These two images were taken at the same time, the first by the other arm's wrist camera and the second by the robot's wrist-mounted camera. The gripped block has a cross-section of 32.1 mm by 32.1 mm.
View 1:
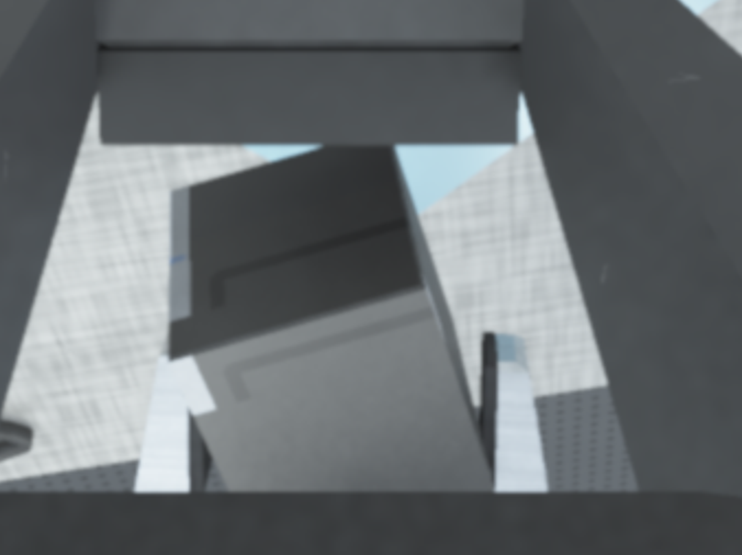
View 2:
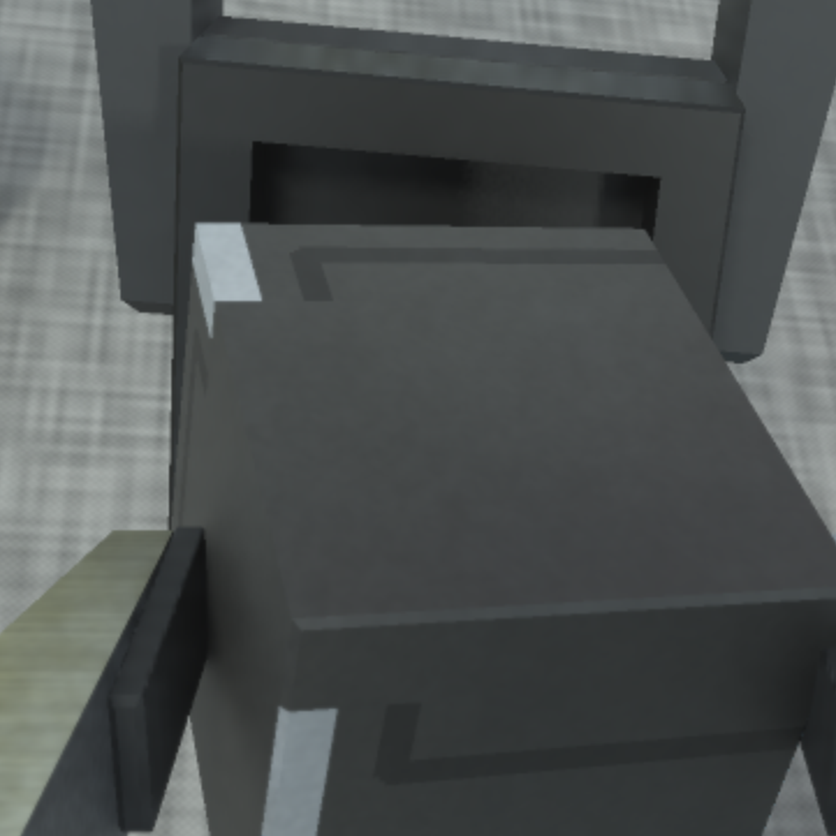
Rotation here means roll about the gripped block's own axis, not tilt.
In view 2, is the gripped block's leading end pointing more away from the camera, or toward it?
away
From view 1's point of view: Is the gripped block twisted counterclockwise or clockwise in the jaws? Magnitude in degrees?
10° counterclockwise
